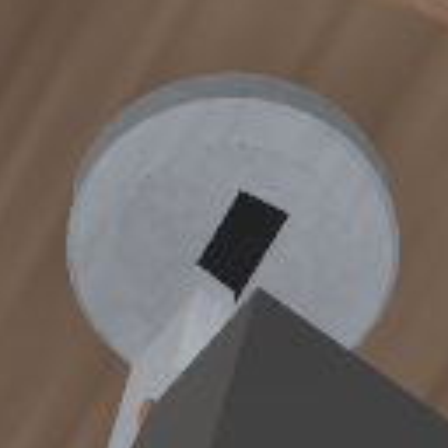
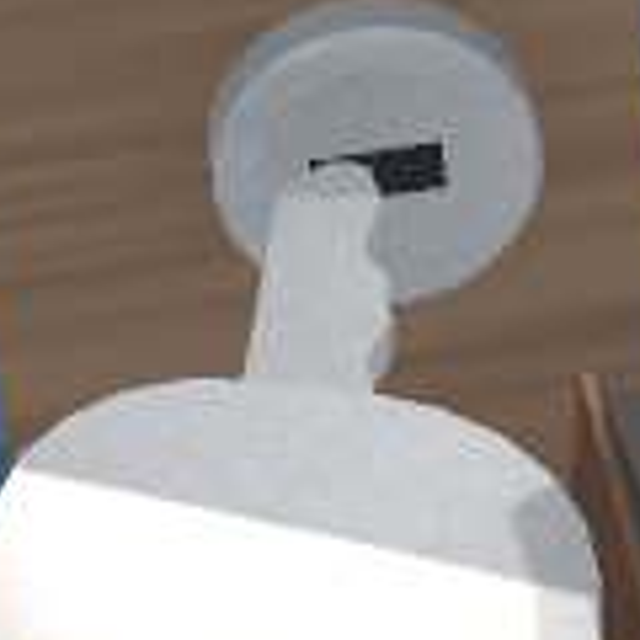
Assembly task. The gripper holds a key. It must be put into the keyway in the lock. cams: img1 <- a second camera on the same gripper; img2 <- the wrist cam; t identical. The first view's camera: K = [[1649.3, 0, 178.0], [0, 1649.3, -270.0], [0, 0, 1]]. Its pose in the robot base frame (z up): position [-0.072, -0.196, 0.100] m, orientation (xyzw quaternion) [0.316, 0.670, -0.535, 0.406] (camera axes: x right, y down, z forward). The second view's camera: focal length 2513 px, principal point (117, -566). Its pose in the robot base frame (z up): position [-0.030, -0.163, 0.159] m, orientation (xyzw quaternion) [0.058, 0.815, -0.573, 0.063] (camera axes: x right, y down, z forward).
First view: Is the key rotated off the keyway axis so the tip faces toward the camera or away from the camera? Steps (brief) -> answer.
Tip at (203, 289)
10 mm back along its center line: (168, 431)
If it were straight, that would be at (204, 413)
The difference has a component of 19.9 px away from the camera
At about 19.21 px/mm, that's 19.9 / 19.21 = 1.0 mm
Its back end leans asin(1.0 / 10) = 6° that way, so its tip points toward the camera
Answer: Toward
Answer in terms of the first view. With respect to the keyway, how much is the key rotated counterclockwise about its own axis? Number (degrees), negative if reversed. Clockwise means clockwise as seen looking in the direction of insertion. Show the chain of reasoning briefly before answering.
Across its tip, its midline runs from (185, 275) to (222, 303)
Matched to the keyway, that would run from (183, 277) to (224, 300)
So it's rolled about 10° clockwise
Answer: -10
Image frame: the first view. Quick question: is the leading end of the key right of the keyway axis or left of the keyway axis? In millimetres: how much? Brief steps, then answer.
Tip at (203, 289), keyway at (232, 254)
Gap along the axis ≈ 1.5 mm
Pushed straight in, it lands at (203, 273)
Its miss has a component of 29.4 px left
Scale that way ≈ 19.22 px/mm
Offset = 29.4 / 19.22 = 1.5 mm
Answer: 1.5 mm left
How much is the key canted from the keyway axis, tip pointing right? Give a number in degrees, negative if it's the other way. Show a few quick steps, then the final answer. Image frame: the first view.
Tip at (203, 289)
10 mm back along its center line: (168, 431)
If it were straight, that would be at (204, 413)
The difference has a component of 36.5 px left
At about 21.98 px/mm, that's 36.5 / 21.98 = 1.7 mm
Its back end leans asin(1.7 / 10) = 10° that way, so its tip points right
Answer: 10
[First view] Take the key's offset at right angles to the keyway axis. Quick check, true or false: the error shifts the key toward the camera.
False
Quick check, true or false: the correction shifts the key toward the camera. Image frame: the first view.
True
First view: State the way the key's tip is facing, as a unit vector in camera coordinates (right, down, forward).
[0.18, -0.33, 0.93]
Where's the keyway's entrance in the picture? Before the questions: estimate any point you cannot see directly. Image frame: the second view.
(378, 174)
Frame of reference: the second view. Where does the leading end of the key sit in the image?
(347, 183)
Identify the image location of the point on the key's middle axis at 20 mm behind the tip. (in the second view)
(310, 435)
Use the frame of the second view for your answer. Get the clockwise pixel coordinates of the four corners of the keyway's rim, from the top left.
(308, 161), (441, 140), (448, 186), (316, 207)
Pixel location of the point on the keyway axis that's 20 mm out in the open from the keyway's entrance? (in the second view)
(429, 448)
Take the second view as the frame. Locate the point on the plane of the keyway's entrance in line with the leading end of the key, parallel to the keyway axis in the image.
(344, 165)
